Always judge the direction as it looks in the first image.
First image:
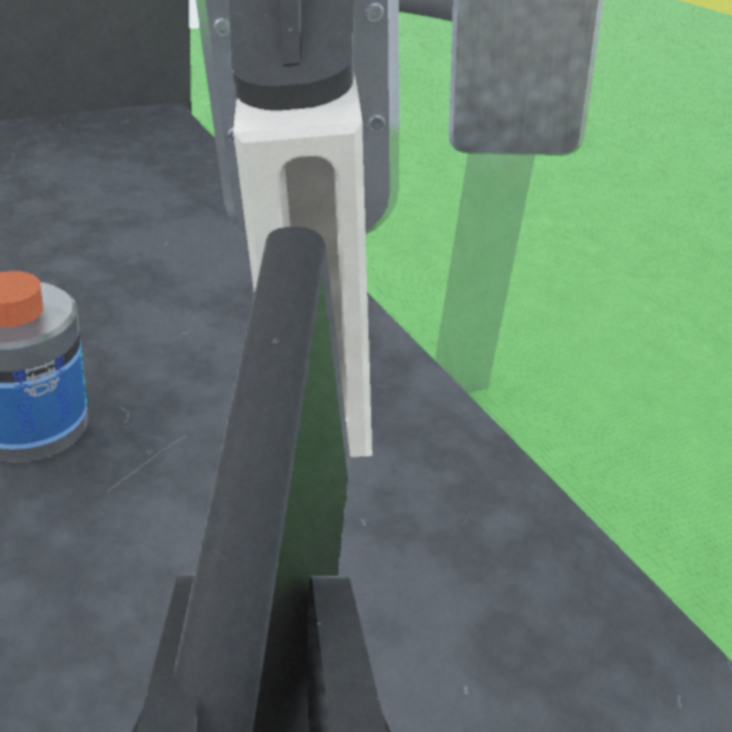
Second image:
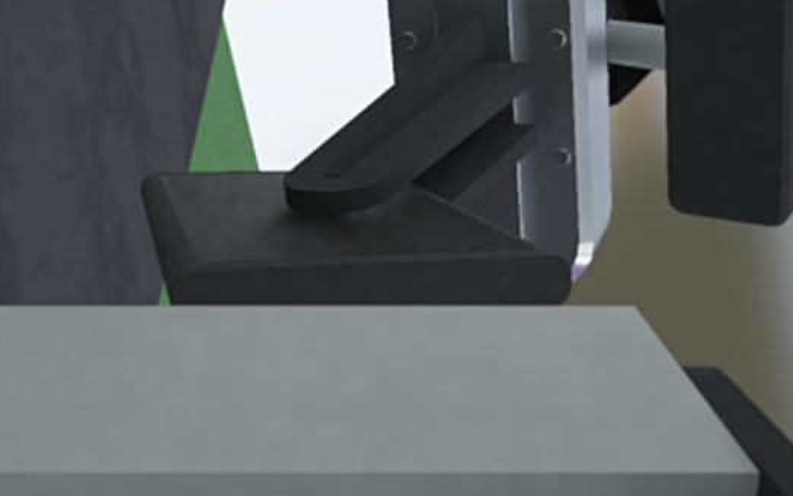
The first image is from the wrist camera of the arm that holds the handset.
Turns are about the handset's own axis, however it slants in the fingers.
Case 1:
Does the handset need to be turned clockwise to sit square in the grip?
Yes
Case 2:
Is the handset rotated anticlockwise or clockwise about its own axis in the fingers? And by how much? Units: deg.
8 degrees anticlockwise
